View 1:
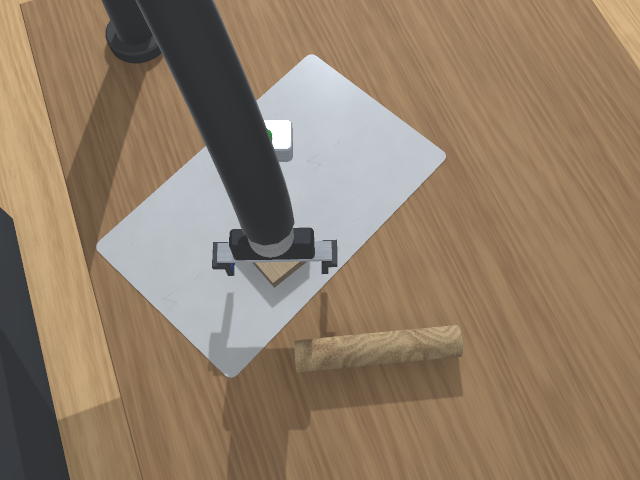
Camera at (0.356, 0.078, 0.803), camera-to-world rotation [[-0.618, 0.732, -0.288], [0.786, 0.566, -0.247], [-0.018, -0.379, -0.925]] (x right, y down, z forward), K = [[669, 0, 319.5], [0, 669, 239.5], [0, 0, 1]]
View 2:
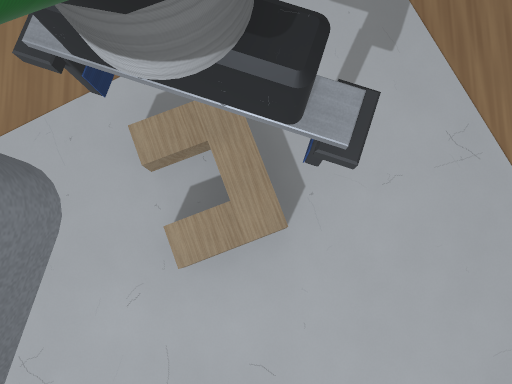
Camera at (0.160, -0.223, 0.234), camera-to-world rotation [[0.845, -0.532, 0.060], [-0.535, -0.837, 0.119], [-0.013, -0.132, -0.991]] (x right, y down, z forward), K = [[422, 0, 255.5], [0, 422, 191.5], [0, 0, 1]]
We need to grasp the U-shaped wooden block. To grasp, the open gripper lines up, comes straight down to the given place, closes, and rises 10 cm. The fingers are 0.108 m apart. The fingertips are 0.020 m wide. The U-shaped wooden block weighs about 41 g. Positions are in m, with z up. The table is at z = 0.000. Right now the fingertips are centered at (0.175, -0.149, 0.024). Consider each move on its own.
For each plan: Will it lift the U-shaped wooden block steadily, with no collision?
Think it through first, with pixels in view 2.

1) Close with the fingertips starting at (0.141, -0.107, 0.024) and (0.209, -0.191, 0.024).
Open fingertips: (112, 80) and (308, 144)
Their height above the table: 0.024 m
Way in: clear.
Between the pads: nothing. They close 0.004 m short of it.
Answer: No.

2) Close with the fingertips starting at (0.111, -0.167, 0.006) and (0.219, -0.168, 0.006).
Open fingertips: (130, 210) and (297, 107)
Their height above the table: 0.006 m
Way in: clear.
The fingers overlap it by 0.013 m from their tips.
Width at the pads: 0.043 m
Once gripped, the pads press on it about 5° from head-on.
Weight: about 41 g
Center of mass: (215, 175), 0.016 m horizontally from the middle of where it's gripped
The pads can hold that.
Answer: Yes.

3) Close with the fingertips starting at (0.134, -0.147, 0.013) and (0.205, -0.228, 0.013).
Open fingertips: (144, 154) and (339, 210)
Their height above the table: 0.013 m
Way in: a finger hits the U-shaped wooden block at (139, 158).
Answer: No.

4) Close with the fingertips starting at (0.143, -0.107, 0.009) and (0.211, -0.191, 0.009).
Open fingertips: (125, 88) and (308, 148)
Their height above the table: 0.009 m
Way in: clear.
The fingers overlap it by 0.011 m from their tips.
They meet a corner or a slope.
That's too steep for friction to hold.
Answer: No.

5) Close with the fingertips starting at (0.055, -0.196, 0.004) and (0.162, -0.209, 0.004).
Open fingertips: (68, 311) and (251, 225)
Their height above the table: 0.004 m
Way in: a finger hits the U-shaped wooden block at (243, 205).
Answer: No.

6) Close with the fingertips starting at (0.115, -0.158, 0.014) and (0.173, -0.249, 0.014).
Open fingertips: (123, 190) and (309, 278)
Their height above the table: 0.014 m
Way in: clear.
The fingers overlap it by 0.006 m from their tips.
Width at the pads: 0.047 m
Once gripped, the pads press on it head-on.
Weight: about 41 g
Center of mass: (215, 175), 0.031 m horizontally from the middle of where it's gripped
The pads can hold that.
Answer: Yes.

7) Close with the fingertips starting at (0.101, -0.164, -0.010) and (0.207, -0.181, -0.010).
Open fingertips: (121, 217) and (291, 145)
Their height above the table: -0.010 m
Way in: a finger hits the table at (300, 157).
Answer: No.

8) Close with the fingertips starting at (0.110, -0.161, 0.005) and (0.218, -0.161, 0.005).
Open fingertips: (124, 201) and (290, 100)
Their height above the table: 0.005 m
Way in: clear.
The fingers overlap it by 0.014 m from their tips.
Width at the pads: 0.060 m
Once gripped, the pads press on it about 5° from head-on.
Weight: about 41 g
Center of mass: (215, 175), 0.019 m horizontally from the middle of where it's gripped
The pads can hold that.
Answer: Yes.
